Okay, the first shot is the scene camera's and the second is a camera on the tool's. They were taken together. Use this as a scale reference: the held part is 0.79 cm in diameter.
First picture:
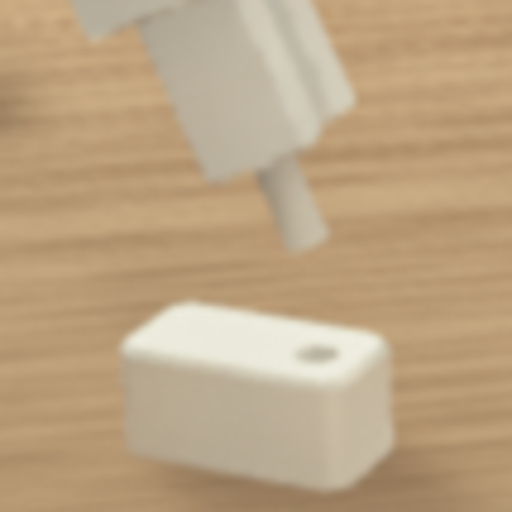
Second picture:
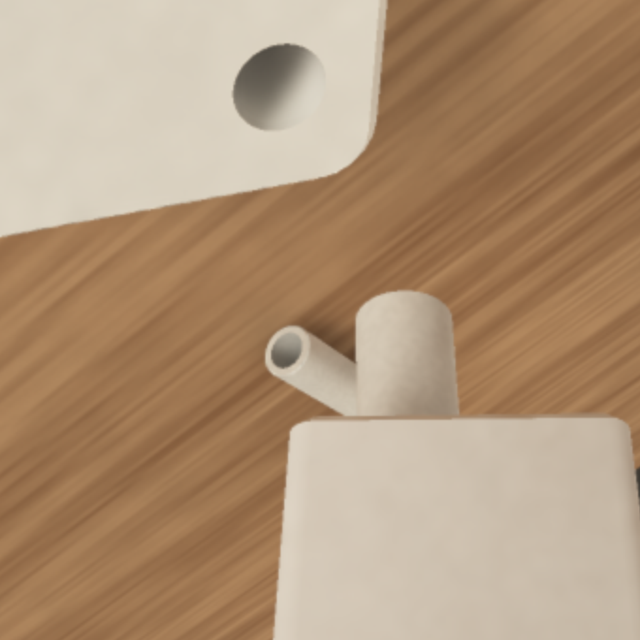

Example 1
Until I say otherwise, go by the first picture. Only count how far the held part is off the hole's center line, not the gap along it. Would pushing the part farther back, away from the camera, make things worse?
No

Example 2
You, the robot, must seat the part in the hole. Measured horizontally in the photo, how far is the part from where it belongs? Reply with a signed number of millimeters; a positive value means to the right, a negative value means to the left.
-1 mm

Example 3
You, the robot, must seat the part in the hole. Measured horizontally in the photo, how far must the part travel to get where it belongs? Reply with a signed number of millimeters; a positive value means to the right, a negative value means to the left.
+1 mm

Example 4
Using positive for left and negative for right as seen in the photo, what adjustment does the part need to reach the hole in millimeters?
-1 mm

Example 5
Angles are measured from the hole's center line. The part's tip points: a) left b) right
b

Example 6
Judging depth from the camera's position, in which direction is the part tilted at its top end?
Away from the camera's position

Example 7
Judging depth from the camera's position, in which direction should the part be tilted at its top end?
Toward the camera's position

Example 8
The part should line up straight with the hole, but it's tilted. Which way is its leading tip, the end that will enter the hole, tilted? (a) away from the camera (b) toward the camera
b
